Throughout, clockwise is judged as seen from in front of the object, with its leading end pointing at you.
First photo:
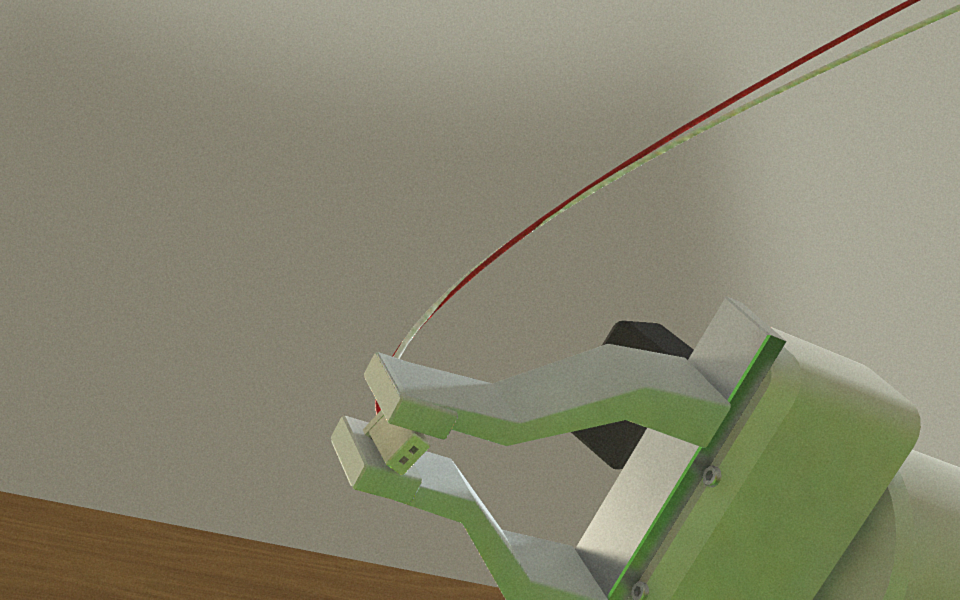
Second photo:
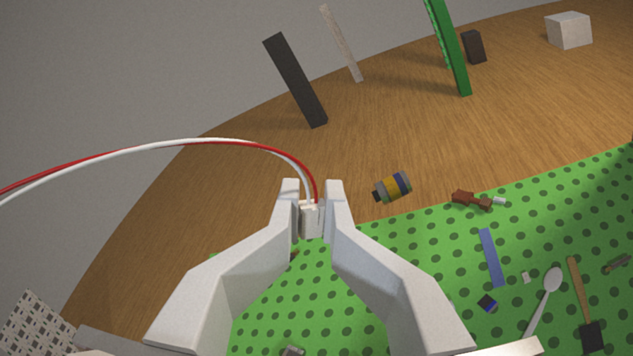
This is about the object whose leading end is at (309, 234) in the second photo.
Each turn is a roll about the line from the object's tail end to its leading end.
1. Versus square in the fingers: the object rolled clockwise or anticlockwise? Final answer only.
clockwise

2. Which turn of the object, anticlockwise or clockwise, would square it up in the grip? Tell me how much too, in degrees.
18 deg anticlockwise
